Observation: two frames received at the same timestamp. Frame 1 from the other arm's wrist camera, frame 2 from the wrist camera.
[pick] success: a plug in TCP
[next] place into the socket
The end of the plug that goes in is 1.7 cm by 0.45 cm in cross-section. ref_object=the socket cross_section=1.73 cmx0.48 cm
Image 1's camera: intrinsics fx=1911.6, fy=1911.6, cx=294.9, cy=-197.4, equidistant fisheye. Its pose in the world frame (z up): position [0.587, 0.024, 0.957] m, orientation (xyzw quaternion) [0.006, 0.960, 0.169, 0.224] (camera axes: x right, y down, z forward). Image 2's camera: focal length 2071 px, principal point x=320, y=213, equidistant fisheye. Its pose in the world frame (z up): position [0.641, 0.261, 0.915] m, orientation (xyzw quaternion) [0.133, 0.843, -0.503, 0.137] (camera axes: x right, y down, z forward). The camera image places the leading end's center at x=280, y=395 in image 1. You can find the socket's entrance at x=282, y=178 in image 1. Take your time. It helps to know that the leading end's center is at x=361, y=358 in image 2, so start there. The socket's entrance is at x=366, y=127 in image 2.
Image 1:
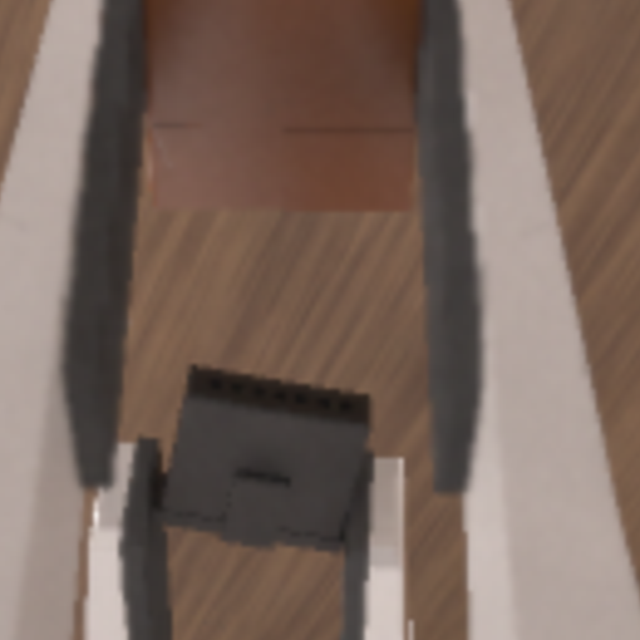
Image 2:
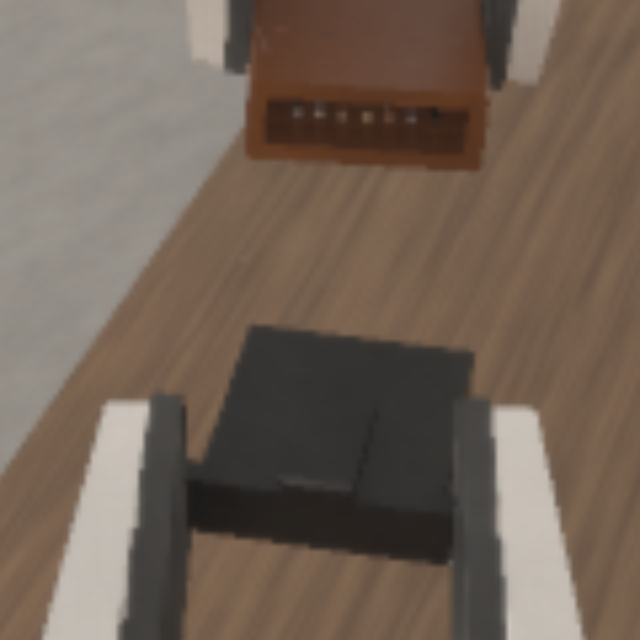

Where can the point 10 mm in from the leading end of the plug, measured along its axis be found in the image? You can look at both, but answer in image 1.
x=262, y=466
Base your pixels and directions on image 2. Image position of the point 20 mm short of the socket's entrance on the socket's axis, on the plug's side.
x=365, y=272
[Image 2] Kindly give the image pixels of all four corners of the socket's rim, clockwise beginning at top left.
x=266, y=97, x=469, y=109, x=463, y=155, x=263, y=144
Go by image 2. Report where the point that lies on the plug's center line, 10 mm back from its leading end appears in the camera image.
x=337, y=446
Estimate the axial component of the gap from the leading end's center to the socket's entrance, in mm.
28
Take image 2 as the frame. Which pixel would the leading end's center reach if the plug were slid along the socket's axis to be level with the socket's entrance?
x=362, y=148
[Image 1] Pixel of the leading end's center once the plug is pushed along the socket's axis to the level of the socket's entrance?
x=280, y=160
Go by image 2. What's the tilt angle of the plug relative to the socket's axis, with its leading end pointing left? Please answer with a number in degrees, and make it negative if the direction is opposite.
-10
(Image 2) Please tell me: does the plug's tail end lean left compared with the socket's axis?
Yes
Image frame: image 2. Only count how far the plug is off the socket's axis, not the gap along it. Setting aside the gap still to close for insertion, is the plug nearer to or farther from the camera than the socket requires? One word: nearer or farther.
farther
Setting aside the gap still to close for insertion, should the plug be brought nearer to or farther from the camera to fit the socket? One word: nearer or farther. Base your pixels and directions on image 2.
nearer
